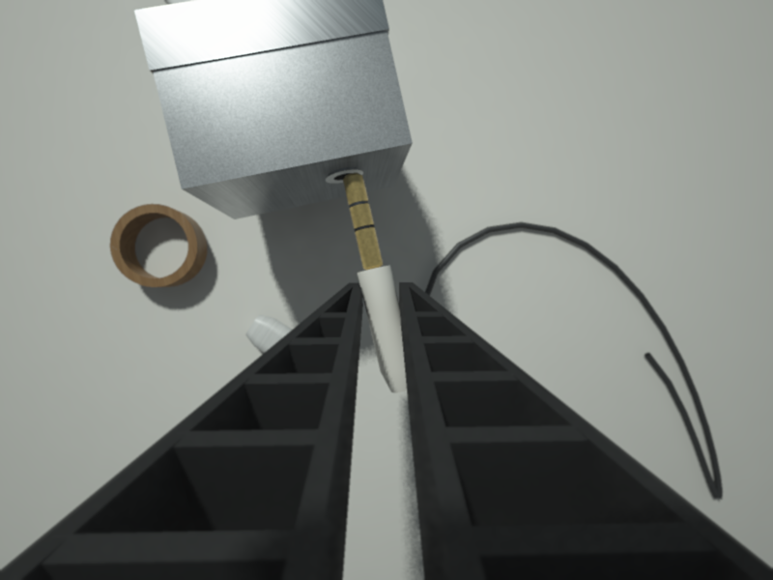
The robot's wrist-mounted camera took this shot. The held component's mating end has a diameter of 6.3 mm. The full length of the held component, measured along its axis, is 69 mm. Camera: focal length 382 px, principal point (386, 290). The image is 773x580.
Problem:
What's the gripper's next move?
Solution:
Shift the held component 2.5 mm left and 5.7 mm farther from the camera. Then slide it straight in.
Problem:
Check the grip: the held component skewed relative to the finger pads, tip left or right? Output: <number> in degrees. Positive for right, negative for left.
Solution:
-12
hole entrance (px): (344, 176)
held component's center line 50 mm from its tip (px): (388, 331)
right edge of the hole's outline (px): (355, 174)
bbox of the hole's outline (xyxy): [333, 172, 355, 180]
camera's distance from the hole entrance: 13.1 cm
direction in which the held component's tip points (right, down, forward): [-0.22, -0.97, -0.03]
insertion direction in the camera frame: [-0.22, -0.97, -0.03]
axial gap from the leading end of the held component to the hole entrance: 1.7 mm
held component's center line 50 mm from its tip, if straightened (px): (388, 331)
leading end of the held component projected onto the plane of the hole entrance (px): (350, 169)
